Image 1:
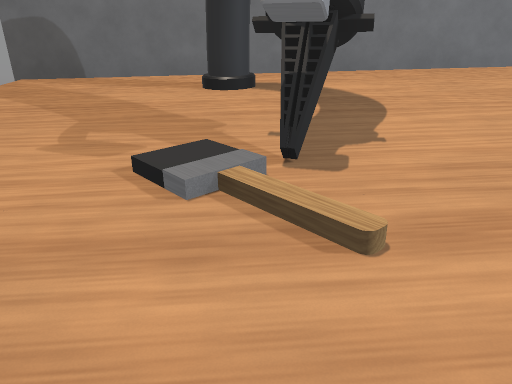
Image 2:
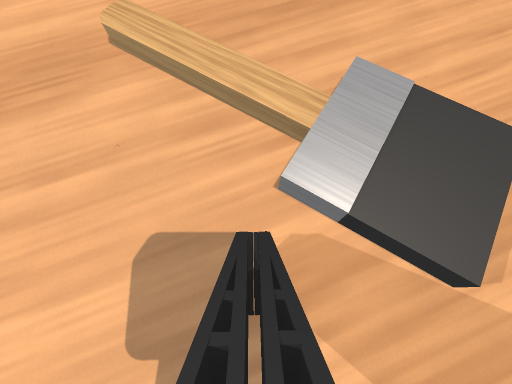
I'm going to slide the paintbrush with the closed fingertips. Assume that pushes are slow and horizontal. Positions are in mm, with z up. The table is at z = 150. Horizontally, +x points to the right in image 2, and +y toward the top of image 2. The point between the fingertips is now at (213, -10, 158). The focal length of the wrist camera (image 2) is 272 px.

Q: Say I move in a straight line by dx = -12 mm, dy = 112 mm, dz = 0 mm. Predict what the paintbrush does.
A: It slides, and turns clockwise by about 25° (seen from above).

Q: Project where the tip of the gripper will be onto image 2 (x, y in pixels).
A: (229, 16)

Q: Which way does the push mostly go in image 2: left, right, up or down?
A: up

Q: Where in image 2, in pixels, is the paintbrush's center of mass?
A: (327, 125)
